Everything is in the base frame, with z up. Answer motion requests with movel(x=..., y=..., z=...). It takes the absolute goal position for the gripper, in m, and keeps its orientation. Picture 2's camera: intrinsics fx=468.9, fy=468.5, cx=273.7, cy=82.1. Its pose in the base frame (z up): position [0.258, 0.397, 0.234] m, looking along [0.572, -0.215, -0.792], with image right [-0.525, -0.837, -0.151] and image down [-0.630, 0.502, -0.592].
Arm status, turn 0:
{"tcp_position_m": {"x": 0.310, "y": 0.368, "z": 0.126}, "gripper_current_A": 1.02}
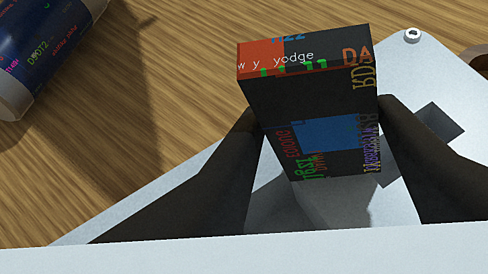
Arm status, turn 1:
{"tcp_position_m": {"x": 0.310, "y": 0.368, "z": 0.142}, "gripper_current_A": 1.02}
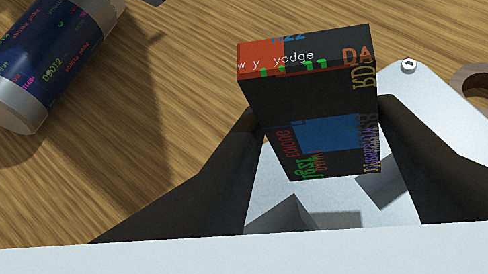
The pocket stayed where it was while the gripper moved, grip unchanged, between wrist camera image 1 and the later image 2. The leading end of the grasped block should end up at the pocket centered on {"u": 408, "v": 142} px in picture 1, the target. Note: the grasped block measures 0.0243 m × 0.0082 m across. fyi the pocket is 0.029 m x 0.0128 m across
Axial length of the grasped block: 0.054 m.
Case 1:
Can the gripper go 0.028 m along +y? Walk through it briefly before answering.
Now at {"x": 0.310, "y": 0.368, "z": 0.142}
Move by {"x": 0.000, "y": 0.028, "z": 0.000}
x: 0.310 + 0.000 = 0.310
y: 0.368 + 0.028 = 0.396
z: 0.142 + 0.000 = 0.142
Answer: movel(x=0.310, y=0.396, z=0.142)

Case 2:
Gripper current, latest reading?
1.02 A

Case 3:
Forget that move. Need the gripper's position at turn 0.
{"x": 0.310, "y": 0.368, "z": 0.126}
